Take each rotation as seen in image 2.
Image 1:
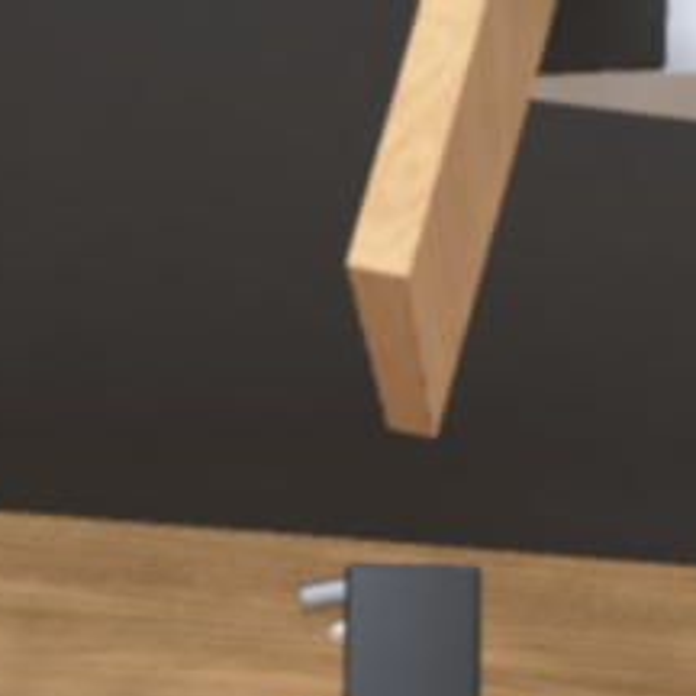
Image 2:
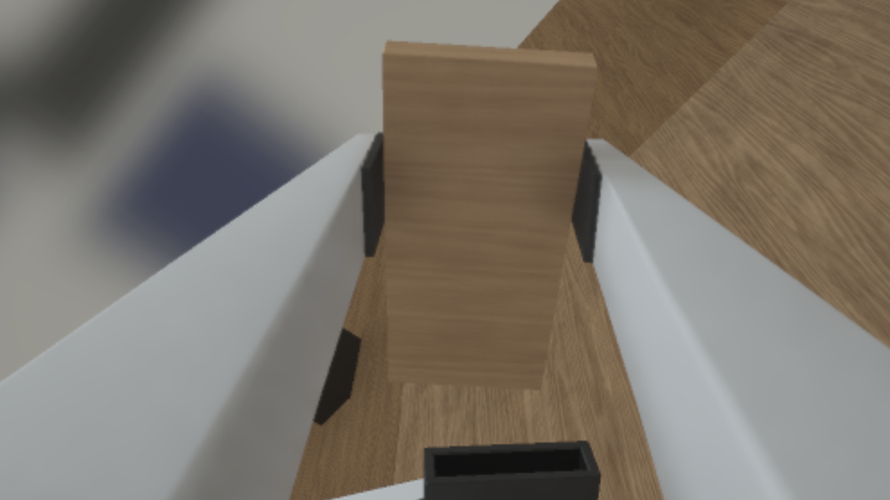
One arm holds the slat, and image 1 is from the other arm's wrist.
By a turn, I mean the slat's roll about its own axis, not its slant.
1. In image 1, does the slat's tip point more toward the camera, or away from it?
toward
